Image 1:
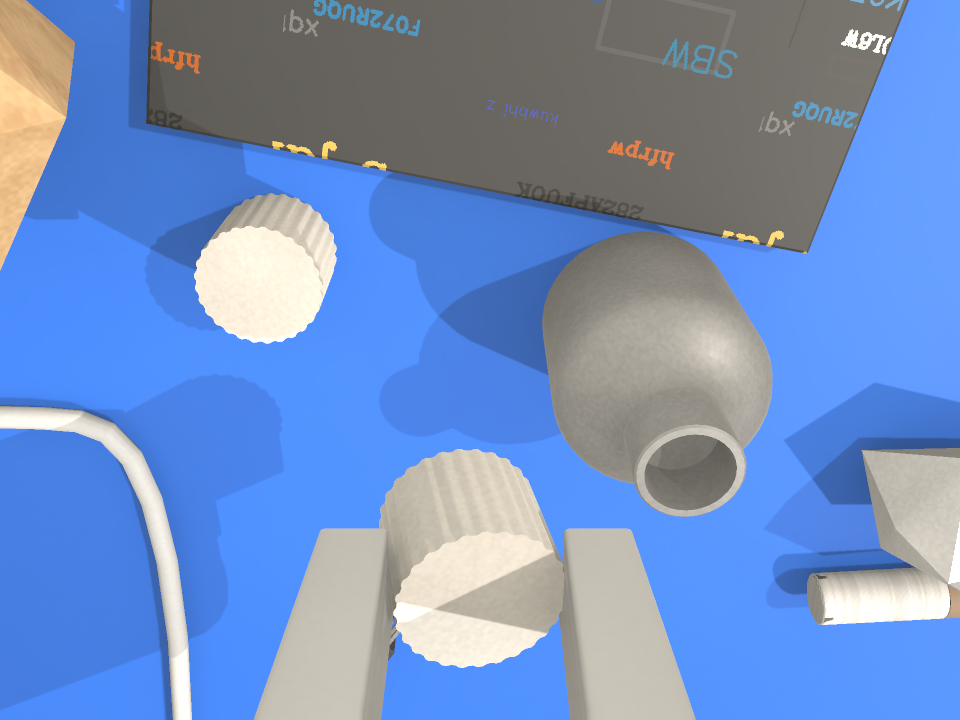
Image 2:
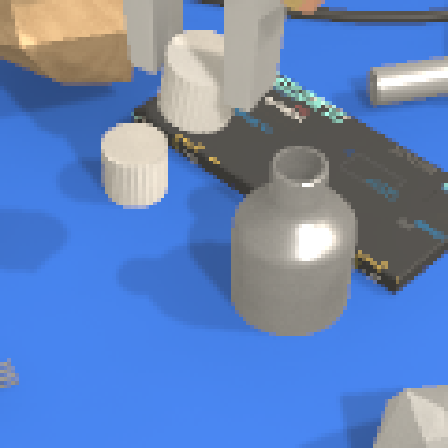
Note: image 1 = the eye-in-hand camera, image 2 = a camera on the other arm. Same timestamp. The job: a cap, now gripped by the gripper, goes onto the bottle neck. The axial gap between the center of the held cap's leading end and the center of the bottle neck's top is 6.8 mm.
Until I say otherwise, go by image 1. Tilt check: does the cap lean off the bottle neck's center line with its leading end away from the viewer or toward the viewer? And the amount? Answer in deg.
toward, 2°

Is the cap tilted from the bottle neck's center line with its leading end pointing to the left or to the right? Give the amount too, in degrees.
left, 11°

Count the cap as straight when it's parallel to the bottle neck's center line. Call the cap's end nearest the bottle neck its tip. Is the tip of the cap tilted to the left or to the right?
The tip is tilted to the left.
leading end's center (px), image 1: (457,514)
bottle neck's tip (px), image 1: (690,473)
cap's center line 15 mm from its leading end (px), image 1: (480,595)
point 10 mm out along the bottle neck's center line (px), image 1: (707,520)
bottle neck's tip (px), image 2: (299,164)
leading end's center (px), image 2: (195,104)
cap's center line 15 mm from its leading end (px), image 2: (205,61)
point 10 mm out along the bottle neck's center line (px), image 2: (302,134)
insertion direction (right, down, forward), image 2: [0.01, 0.58, 0.82]
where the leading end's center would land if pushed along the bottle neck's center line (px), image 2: (195,126)
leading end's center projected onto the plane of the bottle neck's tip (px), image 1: (458,482)

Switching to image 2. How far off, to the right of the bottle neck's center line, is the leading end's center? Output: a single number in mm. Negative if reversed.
-27.8

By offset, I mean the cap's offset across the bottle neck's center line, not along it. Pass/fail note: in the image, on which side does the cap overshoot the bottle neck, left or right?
Left
